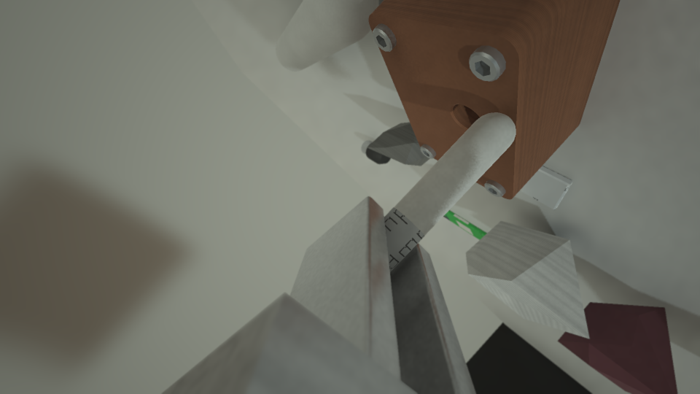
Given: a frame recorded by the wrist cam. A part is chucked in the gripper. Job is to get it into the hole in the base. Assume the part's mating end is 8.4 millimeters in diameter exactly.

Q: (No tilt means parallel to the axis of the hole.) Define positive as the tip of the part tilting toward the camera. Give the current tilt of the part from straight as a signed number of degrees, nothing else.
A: 2

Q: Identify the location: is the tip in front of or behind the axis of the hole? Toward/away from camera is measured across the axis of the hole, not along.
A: In front

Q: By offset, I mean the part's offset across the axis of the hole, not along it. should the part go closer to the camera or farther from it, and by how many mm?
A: farther from the camera, 13.1 mm

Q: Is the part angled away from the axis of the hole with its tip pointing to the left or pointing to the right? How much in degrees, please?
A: Right, 1°
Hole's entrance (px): [466, 119]
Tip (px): [506, 119]
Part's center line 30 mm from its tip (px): [404, 225]
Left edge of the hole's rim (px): [452, 108]
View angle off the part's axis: 60°
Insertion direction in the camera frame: [0.68, -0.73, 0.03]
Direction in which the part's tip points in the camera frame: [0.69, -0.73, -0.01]
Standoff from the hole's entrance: 1.7 mm
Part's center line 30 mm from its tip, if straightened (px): [406, 227]
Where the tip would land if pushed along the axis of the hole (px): [511, 113]
